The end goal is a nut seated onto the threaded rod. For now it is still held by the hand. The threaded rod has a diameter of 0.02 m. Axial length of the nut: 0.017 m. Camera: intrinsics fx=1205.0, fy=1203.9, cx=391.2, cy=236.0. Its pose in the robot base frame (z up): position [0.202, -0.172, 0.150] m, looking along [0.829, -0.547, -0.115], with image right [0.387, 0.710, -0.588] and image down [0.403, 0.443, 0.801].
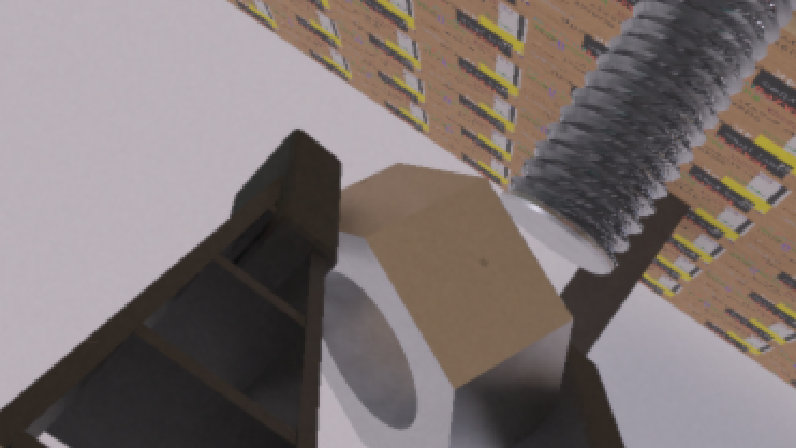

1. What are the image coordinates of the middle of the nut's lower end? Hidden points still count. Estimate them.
(476, 288)

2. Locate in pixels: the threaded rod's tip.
(552, 236)

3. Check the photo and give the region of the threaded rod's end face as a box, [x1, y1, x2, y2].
[500, 198, 605, 274]

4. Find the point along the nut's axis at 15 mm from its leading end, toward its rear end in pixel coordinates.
(377, 343)

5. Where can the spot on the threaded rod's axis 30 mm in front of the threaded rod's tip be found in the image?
(430, 407)

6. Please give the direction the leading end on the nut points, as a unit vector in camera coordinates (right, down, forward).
[0.80, -0.41, 0.44]

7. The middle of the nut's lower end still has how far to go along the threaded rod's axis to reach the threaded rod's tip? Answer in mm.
15.4 mm

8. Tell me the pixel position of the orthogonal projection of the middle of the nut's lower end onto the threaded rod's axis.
(490, 323)

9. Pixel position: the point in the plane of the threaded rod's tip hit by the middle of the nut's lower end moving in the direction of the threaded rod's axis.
(548, 189)

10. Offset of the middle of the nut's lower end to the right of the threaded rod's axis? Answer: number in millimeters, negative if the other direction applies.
-4.2

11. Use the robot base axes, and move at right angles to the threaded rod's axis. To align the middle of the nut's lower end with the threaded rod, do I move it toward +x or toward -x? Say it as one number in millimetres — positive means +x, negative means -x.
22.7

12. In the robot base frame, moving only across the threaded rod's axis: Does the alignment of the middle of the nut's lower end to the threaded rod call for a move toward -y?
Yes

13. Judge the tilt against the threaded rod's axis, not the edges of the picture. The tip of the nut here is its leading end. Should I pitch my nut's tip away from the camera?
No.

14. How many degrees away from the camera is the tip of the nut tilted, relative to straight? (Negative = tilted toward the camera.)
24.1°

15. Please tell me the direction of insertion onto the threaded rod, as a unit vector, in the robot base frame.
[0.00, 0.00, -1.00]

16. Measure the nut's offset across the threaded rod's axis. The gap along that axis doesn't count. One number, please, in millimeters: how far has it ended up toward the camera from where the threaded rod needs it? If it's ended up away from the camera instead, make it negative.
+23.5 mm

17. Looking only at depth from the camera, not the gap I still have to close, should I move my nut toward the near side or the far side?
Toward the far side.

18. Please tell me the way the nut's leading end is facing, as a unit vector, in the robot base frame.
[0.51, 0.15, -0.85]

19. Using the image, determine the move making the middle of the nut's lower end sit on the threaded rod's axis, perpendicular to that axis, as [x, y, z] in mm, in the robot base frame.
[22.7, -7.3, 0.0]
